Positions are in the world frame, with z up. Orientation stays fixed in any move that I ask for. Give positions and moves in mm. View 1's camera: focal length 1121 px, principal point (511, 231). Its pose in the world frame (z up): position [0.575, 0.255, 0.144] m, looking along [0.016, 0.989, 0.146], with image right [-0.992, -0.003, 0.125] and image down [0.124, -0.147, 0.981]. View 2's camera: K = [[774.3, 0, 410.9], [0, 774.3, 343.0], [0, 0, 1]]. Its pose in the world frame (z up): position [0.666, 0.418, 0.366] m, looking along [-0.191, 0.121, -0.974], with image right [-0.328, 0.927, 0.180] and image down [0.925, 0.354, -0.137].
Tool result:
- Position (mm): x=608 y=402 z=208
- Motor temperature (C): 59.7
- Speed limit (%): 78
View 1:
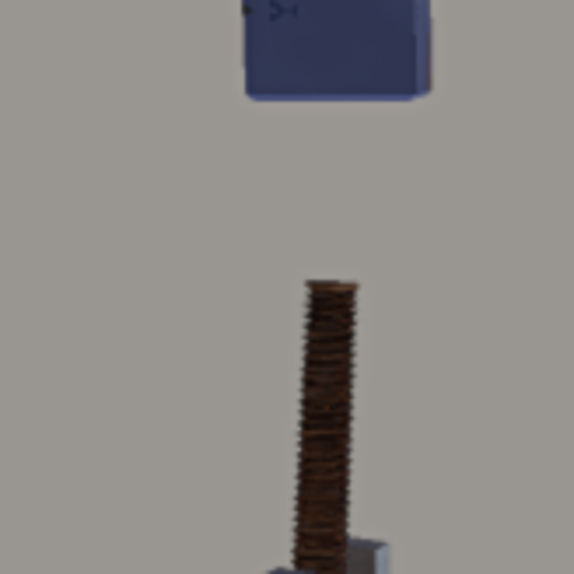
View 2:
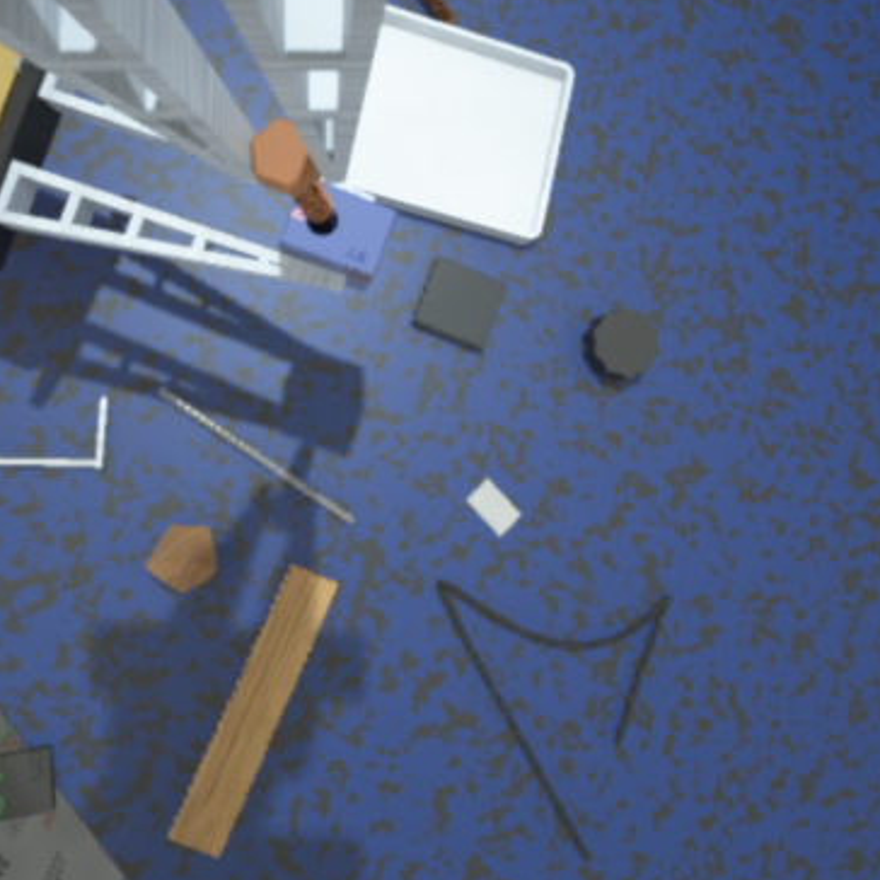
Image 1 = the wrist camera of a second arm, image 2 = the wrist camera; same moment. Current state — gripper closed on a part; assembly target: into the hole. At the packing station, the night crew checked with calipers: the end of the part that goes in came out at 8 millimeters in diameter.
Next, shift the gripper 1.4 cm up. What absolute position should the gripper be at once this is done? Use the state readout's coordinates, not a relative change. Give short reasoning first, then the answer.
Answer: Now at x=608 y=402 z=208
Move by x=0 y=0 z=14
x: 608 + 0 = 608
y: 402 + 0 = 402
z: 208 + 14 = 222
Answer: x=608 y=402 z=222
